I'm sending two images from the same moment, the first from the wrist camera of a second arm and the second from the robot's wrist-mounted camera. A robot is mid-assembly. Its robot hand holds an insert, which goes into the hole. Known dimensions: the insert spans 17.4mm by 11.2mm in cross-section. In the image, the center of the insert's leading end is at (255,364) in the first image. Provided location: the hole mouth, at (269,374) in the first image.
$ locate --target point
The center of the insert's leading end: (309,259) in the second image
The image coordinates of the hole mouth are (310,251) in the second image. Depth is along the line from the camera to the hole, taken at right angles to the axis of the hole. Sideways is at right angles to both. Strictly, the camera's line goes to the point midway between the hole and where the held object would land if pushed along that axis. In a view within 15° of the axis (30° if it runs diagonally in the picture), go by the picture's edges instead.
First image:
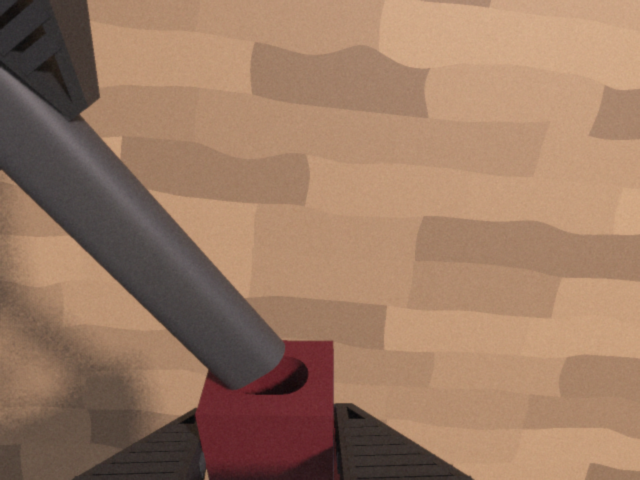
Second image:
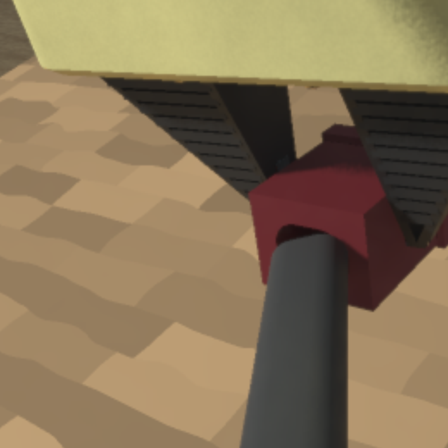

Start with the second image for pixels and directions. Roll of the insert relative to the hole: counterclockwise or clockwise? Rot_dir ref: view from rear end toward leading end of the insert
Counterclockwise
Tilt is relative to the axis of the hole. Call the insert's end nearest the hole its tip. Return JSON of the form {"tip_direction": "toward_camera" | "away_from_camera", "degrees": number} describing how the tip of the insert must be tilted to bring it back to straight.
{"tip_direction": "toward_camera", "degrees": 25}
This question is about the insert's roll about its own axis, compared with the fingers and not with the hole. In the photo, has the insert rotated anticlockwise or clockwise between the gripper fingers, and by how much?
It has rotated 13° anticlockwise between the fingers.
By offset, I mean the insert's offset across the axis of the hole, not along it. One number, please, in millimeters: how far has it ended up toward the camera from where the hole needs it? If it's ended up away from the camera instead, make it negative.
+3.0 mm
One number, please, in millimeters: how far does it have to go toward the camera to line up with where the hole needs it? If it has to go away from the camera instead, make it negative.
-3.0 mm
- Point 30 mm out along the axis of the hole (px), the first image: (260,274)
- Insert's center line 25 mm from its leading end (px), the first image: (187,293)
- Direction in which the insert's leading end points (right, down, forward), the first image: [0.53, 0.72, 0.45]
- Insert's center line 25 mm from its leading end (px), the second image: (304,320)
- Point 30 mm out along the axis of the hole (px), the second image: (229,320)
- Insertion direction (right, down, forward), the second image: [0.50, -0.38, 0.77]
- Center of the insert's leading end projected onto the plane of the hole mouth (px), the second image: (320,249)
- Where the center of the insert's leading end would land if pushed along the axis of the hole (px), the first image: (256,377)
